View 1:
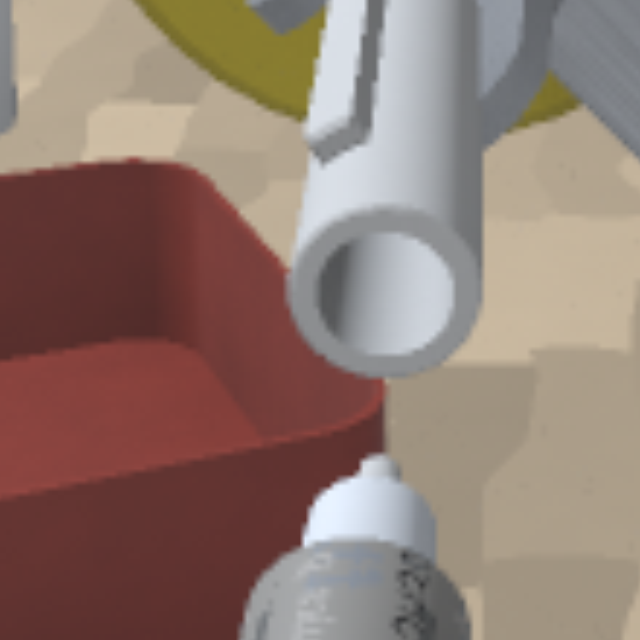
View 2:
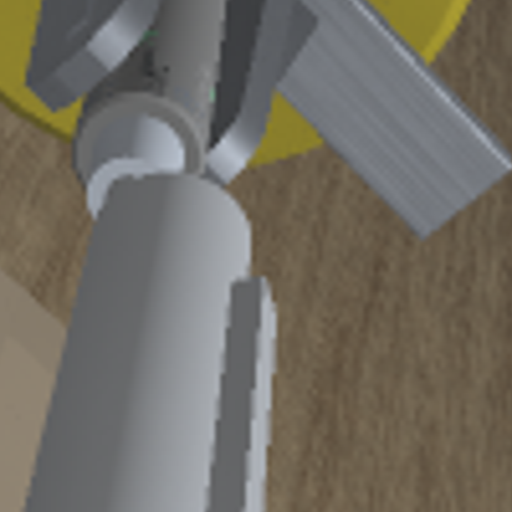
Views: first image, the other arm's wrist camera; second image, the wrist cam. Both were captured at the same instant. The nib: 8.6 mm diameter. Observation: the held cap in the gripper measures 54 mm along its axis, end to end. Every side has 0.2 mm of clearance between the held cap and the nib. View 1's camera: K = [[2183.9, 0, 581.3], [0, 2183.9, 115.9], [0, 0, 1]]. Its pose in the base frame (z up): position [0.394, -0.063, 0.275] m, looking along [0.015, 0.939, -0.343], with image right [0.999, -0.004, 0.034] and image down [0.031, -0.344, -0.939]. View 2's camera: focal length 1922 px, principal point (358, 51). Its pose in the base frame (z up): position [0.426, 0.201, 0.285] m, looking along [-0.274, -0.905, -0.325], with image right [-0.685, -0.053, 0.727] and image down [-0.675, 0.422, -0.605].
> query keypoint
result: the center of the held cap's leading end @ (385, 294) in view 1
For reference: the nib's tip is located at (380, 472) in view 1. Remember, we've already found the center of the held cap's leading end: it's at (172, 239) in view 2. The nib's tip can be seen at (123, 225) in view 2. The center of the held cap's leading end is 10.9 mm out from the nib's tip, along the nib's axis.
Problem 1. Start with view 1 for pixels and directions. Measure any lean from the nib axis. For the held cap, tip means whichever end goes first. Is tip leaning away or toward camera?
toward

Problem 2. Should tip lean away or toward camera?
away

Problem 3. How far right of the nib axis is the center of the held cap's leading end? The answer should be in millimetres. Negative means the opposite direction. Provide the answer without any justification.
-1.4

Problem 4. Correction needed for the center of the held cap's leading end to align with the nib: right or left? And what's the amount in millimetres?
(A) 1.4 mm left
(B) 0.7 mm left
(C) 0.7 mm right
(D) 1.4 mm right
D

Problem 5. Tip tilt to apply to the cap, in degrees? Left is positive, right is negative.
+2°

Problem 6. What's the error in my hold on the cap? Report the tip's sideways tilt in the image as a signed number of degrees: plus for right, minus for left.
2°

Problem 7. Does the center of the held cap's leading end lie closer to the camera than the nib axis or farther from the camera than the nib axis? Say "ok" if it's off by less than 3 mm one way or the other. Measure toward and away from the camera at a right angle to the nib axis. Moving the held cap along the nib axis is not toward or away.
closer

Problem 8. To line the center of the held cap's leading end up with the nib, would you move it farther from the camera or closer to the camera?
farther
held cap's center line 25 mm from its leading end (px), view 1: (397, 147)
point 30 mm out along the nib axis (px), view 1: (413, 238)
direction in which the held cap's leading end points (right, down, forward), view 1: [0.05, 0.37, -0.93]
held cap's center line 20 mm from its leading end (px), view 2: (147, 385)
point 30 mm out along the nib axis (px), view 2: (85, 409)
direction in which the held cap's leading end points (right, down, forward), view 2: [0.00, -0.43, 0.90]
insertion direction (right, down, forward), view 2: [-0.02, -0.36, 0.93]
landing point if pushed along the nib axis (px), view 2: (180, 182)
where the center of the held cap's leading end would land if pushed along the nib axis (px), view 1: (370, 385)
